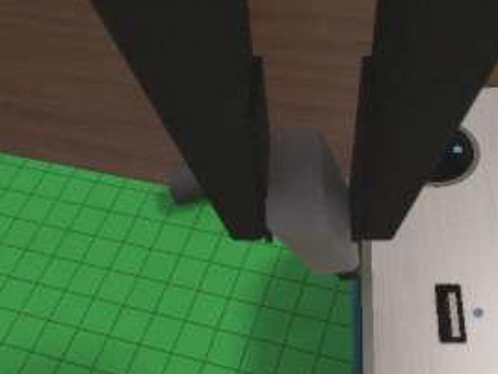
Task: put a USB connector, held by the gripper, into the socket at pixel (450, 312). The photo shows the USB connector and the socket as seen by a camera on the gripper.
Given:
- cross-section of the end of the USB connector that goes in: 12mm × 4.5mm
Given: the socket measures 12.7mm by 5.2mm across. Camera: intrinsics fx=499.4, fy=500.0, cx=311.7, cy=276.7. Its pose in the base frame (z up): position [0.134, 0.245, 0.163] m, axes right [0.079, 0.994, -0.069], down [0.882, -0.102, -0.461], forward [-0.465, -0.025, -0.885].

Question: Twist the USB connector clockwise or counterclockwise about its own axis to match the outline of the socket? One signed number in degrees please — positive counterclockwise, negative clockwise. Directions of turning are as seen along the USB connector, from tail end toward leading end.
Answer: -2
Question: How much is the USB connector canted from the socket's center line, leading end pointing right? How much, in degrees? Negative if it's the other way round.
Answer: 12
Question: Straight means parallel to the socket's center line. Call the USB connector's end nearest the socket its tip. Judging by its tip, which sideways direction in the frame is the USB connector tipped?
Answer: Right
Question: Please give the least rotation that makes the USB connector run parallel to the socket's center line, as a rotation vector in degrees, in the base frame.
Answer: [-15, -8, 0]
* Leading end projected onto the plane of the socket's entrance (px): (349, 257)
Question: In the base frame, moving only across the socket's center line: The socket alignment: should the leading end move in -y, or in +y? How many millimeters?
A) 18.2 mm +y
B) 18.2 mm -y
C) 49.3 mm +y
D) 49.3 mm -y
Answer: A
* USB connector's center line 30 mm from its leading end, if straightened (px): (349, 157)
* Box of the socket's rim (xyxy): [434, 284, 467, 343]
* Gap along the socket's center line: 1.5 mm
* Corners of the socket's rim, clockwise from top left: (434, 284), (460, 284), (467, 343), (439, 343)
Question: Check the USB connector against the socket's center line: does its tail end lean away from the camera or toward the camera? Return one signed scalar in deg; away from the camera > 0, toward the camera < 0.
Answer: -12
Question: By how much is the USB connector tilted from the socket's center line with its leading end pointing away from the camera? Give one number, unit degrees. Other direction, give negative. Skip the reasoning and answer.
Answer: 12
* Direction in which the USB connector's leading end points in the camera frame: [0.32, 0.30, 0.90]
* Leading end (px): (349, 253)
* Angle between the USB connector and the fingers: 22°
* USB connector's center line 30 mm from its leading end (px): (301, 188)
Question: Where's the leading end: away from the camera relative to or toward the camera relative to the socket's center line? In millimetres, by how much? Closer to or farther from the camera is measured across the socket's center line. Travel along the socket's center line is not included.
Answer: Away, 8.5 mm
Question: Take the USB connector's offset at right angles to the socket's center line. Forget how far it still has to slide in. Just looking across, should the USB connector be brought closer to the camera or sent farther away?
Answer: closer
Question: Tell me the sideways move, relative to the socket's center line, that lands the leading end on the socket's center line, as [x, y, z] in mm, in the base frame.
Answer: [15.0, 18.2, 0.0]
